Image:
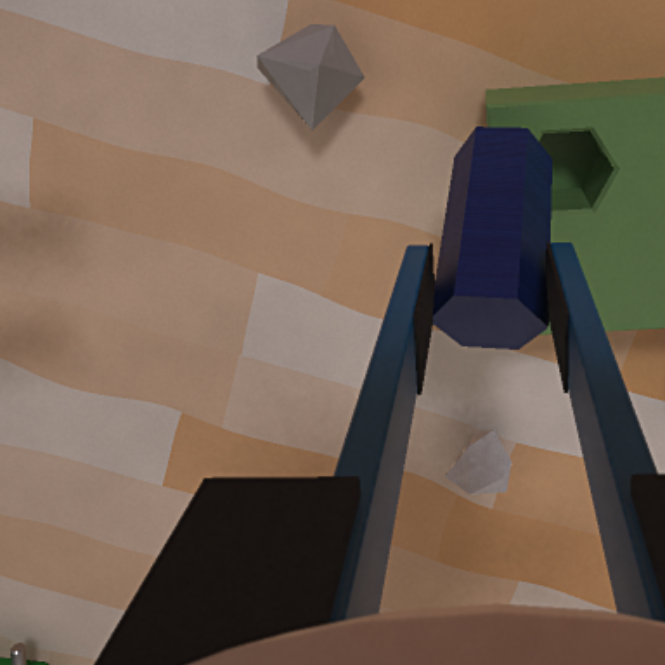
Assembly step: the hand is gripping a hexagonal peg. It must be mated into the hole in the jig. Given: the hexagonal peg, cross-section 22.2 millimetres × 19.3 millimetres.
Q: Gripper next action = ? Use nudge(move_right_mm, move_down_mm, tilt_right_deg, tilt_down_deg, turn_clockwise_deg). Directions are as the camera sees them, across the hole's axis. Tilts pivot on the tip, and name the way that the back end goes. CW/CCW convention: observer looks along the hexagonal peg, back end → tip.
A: nudge(16.1, 5.8, 5, -34, -2)
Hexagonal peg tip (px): (503, 157)
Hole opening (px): (568, 172)
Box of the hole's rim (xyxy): [524, 131, 612, 212]
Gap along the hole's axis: 9 mm
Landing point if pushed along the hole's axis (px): (501, 149)
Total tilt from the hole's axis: 35°
